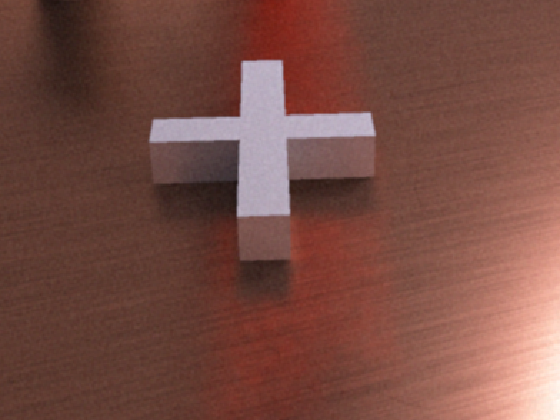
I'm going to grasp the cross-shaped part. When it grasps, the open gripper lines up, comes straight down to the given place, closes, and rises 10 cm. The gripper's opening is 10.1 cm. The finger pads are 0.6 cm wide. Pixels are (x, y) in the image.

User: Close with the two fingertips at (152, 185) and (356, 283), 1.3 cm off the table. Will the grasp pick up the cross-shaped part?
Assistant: No
